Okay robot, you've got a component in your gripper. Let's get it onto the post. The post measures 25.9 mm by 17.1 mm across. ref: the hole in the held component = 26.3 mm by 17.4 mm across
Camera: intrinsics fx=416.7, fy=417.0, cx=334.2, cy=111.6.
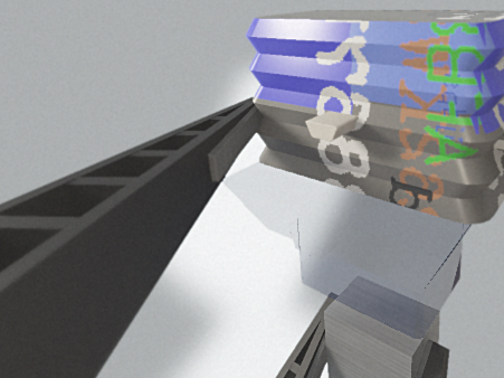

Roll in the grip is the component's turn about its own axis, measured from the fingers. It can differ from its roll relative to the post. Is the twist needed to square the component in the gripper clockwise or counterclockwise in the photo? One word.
counterclockwise

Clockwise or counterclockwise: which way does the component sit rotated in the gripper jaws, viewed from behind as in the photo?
Clockwise
